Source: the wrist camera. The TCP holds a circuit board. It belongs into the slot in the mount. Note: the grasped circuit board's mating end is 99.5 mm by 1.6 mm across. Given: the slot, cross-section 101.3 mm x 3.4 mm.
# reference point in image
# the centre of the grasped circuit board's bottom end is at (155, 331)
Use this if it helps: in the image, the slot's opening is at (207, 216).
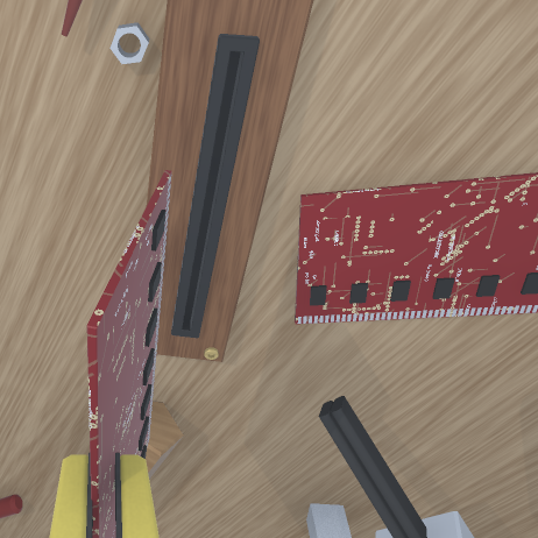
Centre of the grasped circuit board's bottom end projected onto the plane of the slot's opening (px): (160, 253)
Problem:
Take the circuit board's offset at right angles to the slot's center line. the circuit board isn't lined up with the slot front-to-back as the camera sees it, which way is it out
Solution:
back, away from the camera
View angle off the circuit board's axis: 43°
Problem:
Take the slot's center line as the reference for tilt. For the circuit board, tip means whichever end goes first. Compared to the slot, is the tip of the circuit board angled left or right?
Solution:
Right.
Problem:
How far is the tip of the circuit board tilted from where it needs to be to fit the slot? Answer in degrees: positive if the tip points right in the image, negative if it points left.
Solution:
+10°
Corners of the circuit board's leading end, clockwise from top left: (164, 179), (171, 180), (149, 435), (145, 434)
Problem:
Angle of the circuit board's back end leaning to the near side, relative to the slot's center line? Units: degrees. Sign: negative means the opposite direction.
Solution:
1
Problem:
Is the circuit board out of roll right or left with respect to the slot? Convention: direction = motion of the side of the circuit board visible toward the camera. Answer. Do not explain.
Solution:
Left
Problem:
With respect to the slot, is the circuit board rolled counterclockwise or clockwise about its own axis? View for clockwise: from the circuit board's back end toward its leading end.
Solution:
Counterclockwise
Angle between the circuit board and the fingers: 17°
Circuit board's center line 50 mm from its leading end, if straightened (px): (145, 493)
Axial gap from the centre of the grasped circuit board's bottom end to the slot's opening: 39.8 mm
